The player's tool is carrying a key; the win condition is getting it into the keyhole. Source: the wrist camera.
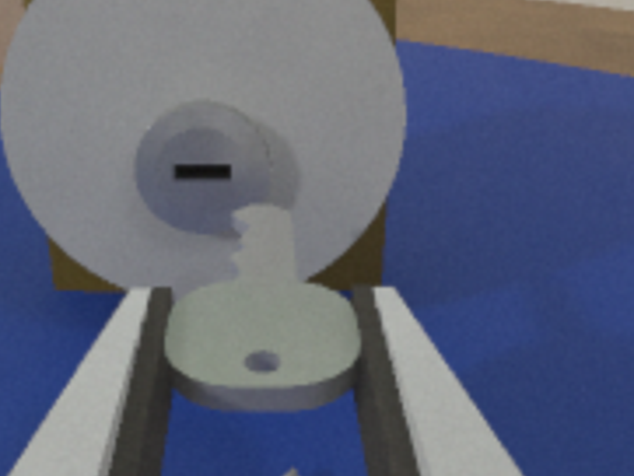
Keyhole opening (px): [202, 172]
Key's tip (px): [260, 210]
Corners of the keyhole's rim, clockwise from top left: [173, 164], [230, 164], [230, 179], [173, 180]
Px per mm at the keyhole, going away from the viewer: 5.9
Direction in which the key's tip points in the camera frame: [-0.02, -0.41, 0.91]
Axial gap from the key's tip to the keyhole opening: 7.8 mm
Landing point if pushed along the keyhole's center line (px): [260, 191]
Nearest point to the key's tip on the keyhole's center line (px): [198, 190]

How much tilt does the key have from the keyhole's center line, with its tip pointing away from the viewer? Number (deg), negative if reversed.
-1

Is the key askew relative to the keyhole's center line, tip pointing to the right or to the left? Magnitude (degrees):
0°

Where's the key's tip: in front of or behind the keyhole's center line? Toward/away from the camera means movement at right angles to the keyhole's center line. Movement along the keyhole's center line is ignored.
Behind

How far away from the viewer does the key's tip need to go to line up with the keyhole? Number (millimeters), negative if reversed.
-2.3

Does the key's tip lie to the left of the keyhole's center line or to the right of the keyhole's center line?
Right

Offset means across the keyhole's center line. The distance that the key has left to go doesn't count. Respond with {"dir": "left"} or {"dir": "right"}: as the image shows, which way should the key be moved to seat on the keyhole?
{"dir": "left"}
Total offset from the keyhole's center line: 9.7 mm
